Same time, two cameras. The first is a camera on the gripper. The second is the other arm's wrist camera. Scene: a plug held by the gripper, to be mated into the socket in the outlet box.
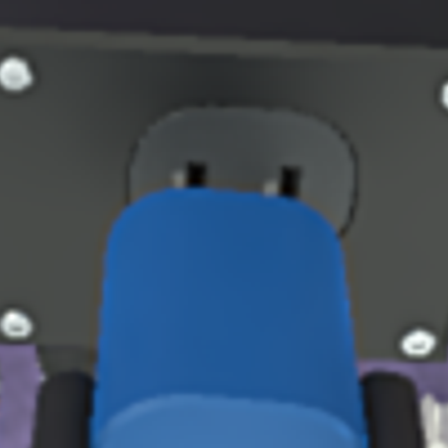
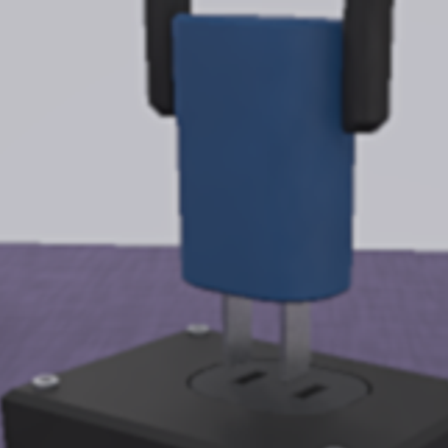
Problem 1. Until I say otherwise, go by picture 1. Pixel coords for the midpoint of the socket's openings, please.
[242, 188]

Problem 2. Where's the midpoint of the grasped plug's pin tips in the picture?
[221, 194]

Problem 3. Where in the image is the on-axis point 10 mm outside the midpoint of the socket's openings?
[244, 229]

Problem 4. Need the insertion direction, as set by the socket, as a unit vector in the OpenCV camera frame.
[0.01, -0.55, 0.83]

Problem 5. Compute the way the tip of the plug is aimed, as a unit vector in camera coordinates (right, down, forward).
[0.01, -0.55, 0.83]

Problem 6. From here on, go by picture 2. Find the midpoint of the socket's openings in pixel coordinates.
[279, 384]

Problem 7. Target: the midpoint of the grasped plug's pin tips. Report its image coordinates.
[265, 371]

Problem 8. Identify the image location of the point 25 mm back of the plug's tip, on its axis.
[265, 224]

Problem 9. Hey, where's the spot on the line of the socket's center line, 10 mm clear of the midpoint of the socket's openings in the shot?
[279, 327]

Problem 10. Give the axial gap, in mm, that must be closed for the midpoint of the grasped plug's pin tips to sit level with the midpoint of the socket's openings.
1.8 mm

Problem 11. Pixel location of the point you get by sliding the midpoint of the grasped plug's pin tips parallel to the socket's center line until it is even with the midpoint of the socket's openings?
[265, 381]

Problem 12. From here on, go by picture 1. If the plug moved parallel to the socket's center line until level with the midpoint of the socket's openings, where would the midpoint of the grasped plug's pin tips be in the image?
[221, 187]

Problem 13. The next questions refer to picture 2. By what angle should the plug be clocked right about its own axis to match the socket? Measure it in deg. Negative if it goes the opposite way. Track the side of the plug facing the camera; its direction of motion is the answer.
3

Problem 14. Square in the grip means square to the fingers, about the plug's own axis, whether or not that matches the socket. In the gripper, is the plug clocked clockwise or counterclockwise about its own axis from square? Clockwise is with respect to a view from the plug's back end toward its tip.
clockwise

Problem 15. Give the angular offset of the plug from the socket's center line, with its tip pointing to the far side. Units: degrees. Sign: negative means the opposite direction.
0
